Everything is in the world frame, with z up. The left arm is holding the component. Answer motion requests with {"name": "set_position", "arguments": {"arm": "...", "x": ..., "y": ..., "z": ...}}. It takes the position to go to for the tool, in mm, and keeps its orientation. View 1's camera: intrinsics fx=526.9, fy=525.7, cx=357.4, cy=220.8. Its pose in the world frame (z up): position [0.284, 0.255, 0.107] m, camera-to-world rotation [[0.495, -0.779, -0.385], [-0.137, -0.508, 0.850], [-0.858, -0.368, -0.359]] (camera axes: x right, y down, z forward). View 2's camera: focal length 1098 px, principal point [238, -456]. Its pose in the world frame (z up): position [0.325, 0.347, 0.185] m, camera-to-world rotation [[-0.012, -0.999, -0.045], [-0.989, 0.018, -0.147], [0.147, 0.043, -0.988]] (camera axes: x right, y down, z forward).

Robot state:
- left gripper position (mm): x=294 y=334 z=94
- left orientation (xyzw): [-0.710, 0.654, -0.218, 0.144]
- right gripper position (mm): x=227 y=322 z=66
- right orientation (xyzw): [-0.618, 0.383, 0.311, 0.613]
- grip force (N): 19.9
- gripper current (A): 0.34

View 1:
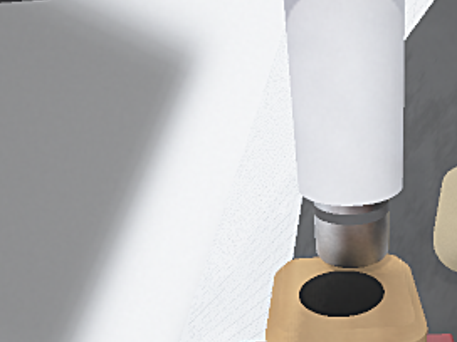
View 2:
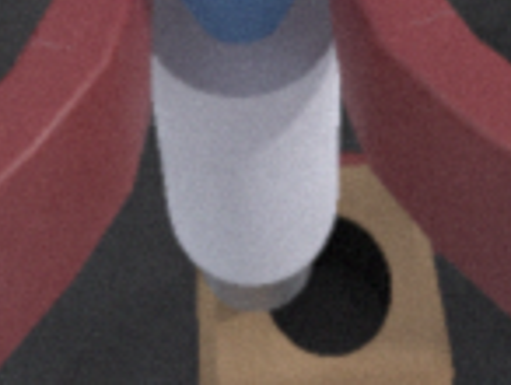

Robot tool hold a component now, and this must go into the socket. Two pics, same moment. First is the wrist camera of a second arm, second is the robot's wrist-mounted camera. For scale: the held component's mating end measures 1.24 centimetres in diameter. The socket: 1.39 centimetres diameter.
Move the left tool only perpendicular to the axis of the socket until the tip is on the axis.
{"name": "set_position", "arguments": {"arm": "left", "x": 293, "y": 327, "z": 97}}
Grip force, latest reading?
19.9 N
